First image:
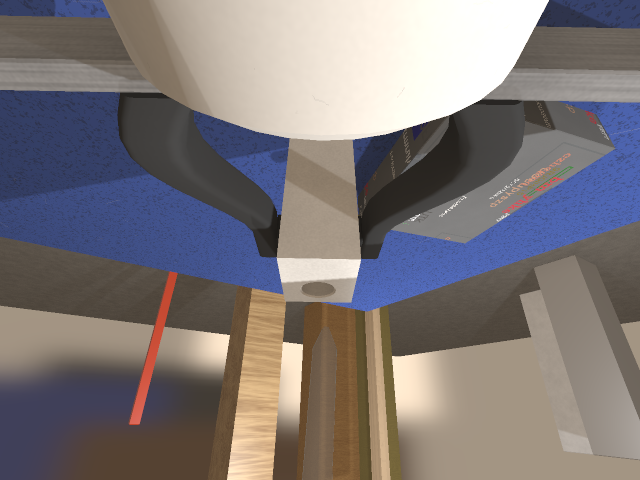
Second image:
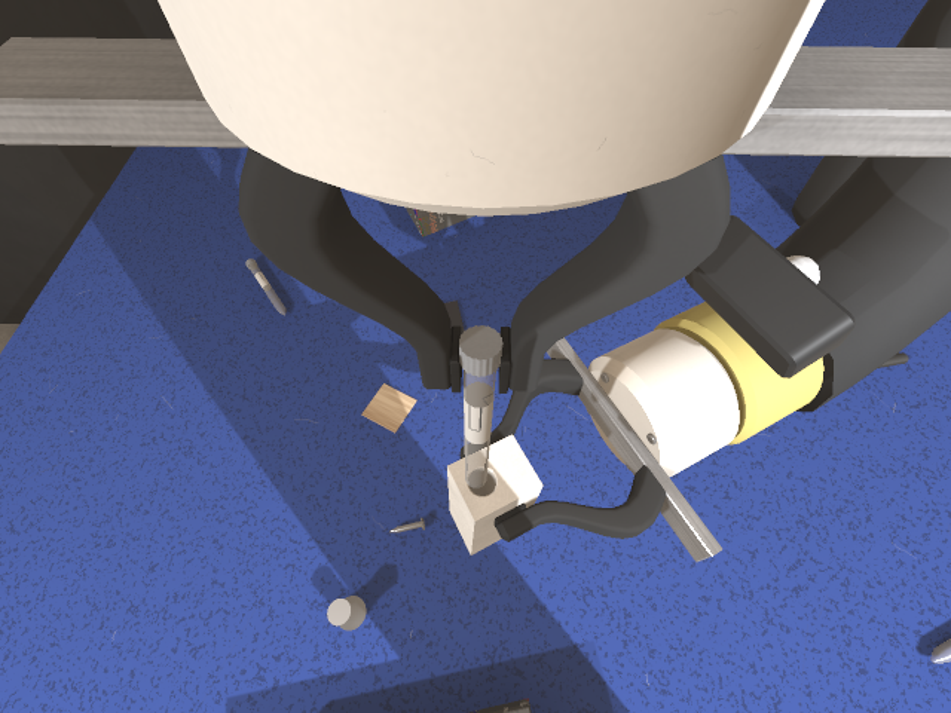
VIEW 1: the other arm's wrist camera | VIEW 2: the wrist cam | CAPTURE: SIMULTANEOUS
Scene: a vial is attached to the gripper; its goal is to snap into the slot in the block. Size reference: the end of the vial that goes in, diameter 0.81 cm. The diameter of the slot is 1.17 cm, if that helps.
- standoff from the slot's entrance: 11.7 mm
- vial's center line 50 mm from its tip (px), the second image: x=477, y=422
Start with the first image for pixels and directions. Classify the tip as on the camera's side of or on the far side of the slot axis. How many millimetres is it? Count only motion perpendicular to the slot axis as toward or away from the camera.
far side, 5.1 mm
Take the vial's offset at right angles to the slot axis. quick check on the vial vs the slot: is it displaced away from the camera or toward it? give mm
away from the camera, 5.1 mm
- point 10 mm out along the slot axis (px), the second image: x=483, y=473
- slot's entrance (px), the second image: x=482, y=481
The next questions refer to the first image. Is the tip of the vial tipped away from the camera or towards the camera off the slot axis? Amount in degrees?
away, 1°
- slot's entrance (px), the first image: x=317, y=290
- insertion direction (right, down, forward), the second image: [-0.03, 0.54, 0.84]
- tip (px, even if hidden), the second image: x=475, y=484
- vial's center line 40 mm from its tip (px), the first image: x=317, y=470
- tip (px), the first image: x=326, y=327
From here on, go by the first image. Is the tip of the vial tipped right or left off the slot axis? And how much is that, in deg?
right, 3°
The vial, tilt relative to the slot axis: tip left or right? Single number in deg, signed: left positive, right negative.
-3
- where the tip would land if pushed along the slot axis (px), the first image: x=326, y=296
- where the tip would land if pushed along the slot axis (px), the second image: x=474, y=493
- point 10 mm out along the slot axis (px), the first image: x=317, y=317
